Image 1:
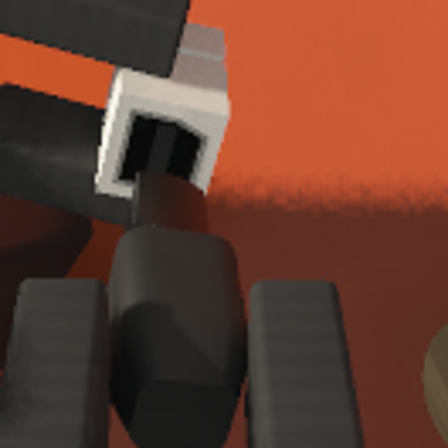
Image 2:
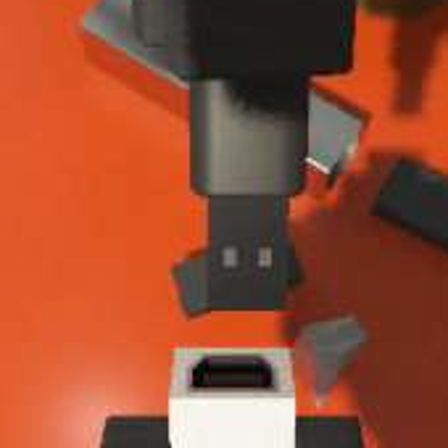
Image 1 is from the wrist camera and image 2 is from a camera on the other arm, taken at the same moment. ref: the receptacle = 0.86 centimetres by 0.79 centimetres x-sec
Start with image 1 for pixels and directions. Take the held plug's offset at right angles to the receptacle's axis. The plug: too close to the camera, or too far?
Too far
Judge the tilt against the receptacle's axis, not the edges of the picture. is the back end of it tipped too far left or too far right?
right
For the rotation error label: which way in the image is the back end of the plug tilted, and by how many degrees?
Right, 3.8°
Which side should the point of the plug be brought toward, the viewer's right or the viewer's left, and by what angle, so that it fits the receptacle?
The viewer's right, 3.8°
